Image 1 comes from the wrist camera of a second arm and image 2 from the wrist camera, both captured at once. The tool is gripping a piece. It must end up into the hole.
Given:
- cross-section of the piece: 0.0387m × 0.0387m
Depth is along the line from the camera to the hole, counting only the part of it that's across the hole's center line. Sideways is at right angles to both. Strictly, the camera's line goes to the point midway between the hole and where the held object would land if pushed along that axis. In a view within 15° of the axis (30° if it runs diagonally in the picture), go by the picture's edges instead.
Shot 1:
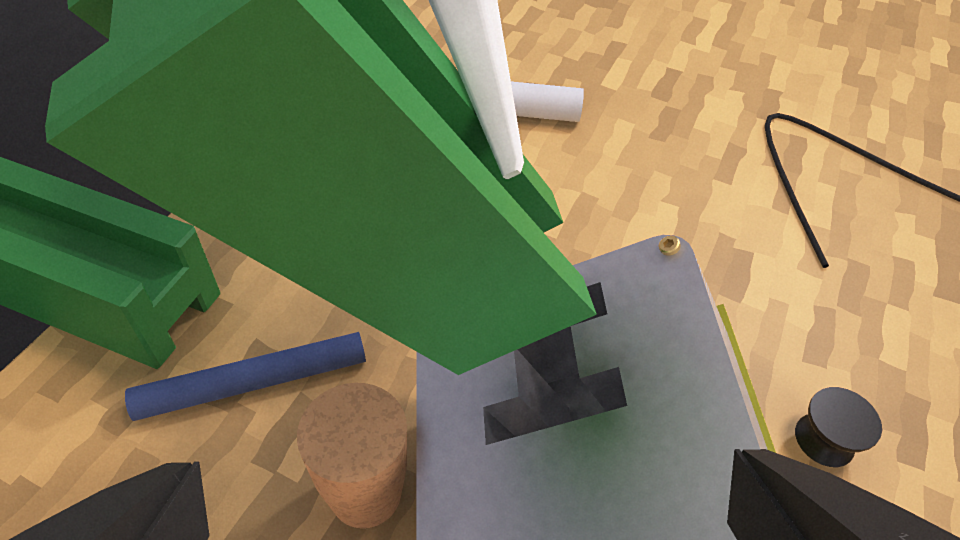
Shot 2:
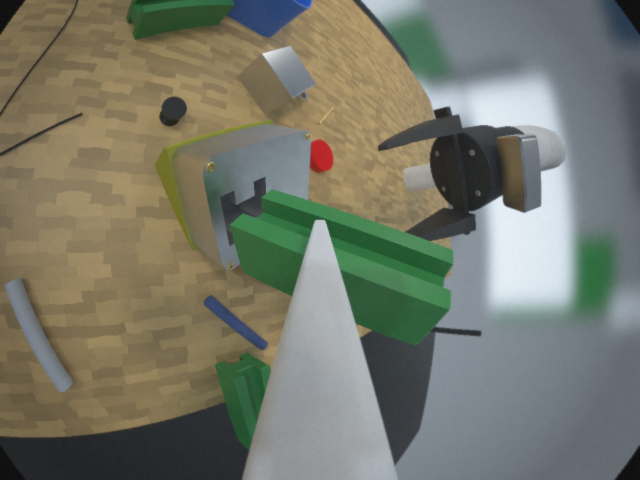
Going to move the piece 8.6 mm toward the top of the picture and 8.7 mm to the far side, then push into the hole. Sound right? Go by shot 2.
No. Swing the piece's rear end 5.8 degrees toward the bottom of the picture and 8.1 degrees to the near side, pivoting on its tip. Twist it 5.2 degrees clockwise, as seen from its rear end. Then make that move, and guide it straight in.
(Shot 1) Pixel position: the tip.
(508, 282)
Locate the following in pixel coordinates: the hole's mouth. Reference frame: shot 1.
(545, 360)
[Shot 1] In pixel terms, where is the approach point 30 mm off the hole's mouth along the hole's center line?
(497, 305)
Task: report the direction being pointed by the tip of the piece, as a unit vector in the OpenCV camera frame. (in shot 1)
[0.46, 0.40, 0.79]
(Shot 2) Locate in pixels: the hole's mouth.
(246, 211)
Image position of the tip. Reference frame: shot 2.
(254, 230)
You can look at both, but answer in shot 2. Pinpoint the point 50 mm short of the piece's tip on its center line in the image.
(329, 259)
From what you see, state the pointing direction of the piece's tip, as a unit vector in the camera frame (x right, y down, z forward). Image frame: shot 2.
[-0.90, -0.33, 0.28]
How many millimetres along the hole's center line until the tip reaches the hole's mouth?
21.9 mm
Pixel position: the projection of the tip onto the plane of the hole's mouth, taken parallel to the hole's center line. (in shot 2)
(233, 218)
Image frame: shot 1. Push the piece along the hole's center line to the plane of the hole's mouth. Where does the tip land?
(541, 323)
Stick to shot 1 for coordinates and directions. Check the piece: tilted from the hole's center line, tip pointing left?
No
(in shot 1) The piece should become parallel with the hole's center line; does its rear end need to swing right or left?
Right
